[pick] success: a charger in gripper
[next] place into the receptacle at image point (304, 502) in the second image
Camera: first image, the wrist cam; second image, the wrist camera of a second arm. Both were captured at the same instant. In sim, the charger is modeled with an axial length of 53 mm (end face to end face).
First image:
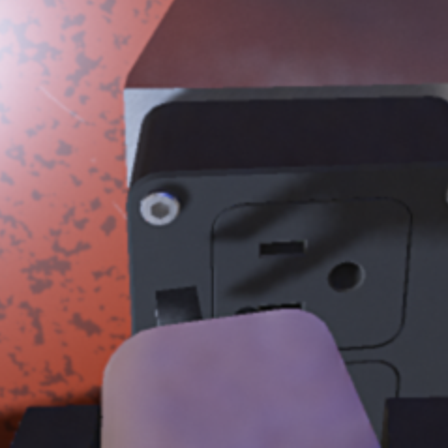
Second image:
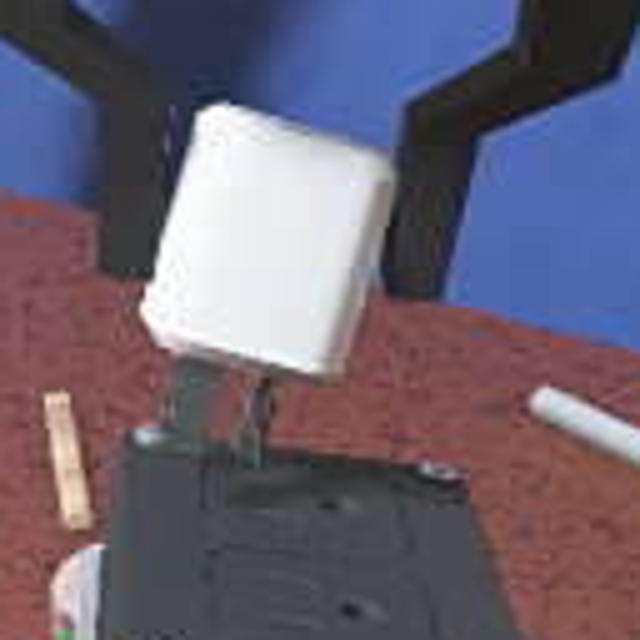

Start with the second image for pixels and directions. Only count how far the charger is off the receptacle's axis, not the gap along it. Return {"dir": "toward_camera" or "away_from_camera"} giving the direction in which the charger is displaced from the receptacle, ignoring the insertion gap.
{"dir": "toward_camera"}
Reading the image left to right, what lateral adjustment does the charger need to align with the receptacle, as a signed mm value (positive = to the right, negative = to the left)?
+16.7 mm
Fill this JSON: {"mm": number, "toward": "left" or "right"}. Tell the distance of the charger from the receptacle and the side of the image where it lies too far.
{"mm": 16.7, "toward": "left"}
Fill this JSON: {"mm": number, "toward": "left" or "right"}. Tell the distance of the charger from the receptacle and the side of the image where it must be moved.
{"mm": 16.7, "toward": "right"}
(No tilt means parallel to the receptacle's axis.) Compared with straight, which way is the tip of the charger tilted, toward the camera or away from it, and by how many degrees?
Toward the camera, 11°
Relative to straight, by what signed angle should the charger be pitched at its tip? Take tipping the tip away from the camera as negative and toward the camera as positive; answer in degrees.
-11°
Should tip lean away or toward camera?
away
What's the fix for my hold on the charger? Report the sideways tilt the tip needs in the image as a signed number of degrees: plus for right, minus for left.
6°
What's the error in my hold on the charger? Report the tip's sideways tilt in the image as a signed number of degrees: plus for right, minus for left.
-6°
